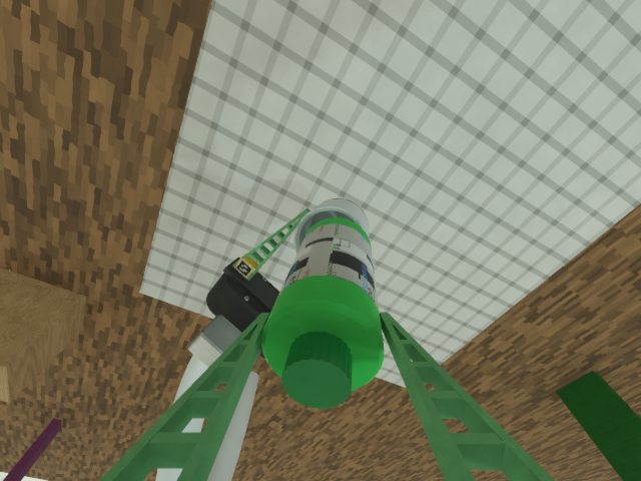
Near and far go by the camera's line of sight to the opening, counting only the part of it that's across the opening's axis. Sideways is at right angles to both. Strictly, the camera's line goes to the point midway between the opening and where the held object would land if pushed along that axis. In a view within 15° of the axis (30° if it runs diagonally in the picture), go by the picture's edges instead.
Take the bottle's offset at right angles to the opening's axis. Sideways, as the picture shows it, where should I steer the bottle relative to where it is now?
Further left
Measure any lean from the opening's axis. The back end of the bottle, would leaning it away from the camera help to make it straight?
No
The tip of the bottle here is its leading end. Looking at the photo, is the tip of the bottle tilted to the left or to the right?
To the left.
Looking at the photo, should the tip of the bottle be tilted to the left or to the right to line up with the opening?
To the right.
